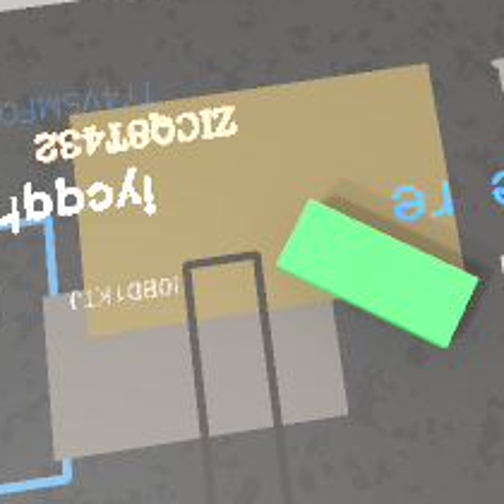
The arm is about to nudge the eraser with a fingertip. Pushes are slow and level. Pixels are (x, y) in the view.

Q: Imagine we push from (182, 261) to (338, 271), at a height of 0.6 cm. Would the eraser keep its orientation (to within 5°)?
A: Yes.
